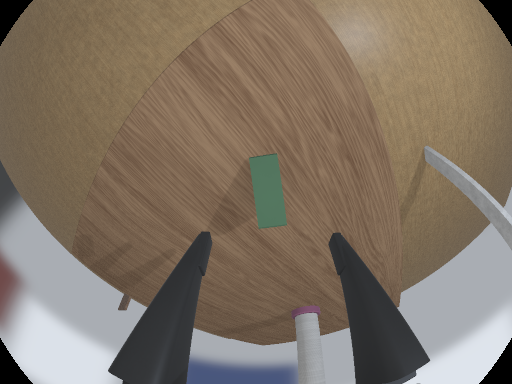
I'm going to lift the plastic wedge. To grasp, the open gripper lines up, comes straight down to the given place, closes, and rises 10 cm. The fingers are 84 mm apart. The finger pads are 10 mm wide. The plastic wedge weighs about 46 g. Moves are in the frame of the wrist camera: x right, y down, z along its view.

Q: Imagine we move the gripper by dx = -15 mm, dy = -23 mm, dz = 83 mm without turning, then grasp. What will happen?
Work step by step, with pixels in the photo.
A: Open fingertips: [215, 199] and [290, 201]
Their height above the table: 23 mm
Way in: clear.
The fingers overlap it by 16 mm from their tips.
Width at the pads: 30 mm
Once gripped, the pads press on it head-on.
Weight: about 46 g
Center of mass: [269, 194], 4 mm horizontally from the middle of where it's gripped
The pads can hold that.
Answer: It's held firmly, and lifts cleanly.

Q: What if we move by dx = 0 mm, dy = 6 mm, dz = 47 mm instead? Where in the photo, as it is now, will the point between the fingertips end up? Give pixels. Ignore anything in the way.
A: [267, 232]

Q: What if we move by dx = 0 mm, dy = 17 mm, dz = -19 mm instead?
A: [274, 273]

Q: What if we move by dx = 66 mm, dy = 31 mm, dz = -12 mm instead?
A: [360, 278]

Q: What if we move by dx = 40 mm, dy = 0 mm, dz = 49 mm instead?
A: [308, 225]
